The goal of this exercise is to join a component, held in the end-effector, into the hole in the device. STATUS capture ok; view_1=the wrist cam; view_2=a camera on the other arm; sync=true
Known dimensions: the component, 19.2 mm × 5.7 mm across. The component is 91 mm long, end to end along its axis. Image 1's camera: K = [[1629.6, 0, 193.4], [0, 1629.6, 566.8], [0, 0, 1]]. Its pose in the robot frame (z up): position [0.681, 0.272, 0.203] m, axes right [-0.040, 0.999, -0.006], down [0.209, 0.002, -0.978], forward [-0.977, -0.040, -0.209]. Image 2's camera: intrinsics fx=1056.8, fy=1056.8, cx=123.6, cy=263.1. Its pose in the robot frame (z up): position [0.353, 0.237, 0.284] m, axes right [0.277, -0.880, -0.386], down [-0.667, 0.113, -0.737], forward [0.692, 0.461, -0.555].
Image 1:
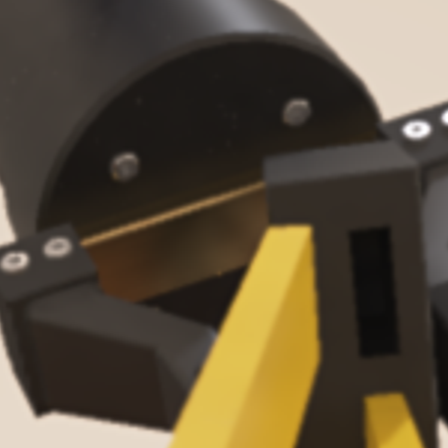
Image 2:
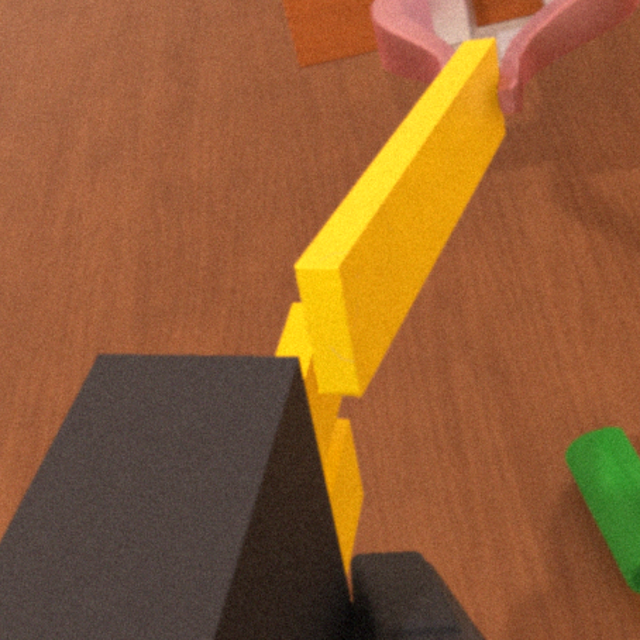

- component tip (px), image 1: (294, 294)
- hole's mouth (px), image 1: (374, 293)
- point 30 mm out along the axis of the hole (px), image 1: (389, 328)
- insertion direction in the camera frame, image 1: [0.04, -0.32, 0.95]
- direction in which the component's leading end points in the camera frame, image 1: [0.16, -0.45, 0.88]
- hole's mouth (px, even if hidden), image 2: (202, 469)
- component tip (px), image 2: (328, 333)
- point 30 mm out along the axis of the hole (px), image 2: (258, 315)
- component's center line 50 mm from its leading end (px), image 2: (429, 174)
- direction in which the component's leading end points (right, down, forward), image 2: [-0.47, 0.47, -0.75]
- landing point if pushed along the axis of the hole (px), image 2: (296, 446)
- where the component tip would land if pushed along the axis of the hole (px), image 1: (291, 272)
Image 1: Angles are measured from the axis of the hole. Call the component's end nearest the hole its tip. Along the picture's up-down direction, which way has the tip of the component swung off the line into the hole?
Upward
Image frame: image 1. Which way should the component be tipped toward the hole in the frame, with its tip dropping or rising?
dropping
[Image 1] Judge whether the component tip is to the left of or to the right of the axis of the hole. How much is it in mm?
left, 12.8 mm
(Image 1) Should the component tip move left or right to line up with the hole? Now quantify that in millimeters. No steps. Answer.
right, 12.8 mm
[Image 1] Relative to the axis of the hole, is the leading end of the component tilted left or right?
right
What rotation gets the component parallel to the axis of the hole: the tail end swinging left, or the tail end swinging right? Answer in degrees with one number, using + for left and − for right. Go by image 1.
-7.2
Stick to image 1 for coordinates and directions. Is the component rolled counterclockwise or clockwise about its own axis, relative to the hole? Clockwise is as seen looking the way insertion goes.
clockwise
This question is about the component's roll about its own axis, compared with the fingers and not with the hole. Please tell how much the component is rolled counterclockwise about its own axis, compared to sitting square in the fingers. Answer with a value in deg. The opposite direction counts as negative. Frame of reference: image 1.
5.1
